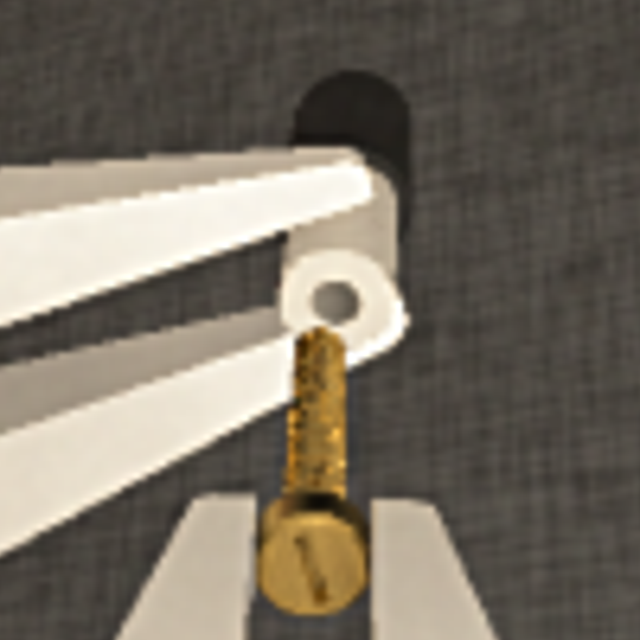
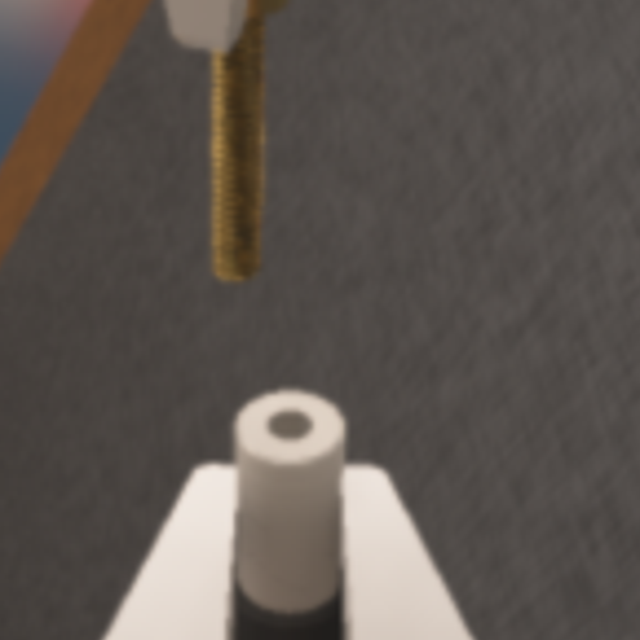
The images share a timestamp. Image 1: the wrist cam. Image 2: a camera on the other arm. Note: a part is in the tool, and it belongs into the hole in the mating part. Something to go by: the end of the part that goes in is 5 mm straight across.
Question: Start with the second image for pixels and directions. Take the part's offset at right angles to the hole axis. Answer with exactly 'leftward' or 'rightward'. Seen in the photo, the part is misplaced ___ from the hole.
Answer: leftward
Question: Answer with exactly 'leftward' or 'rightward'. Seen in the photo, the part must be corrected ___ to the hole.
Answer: rightward
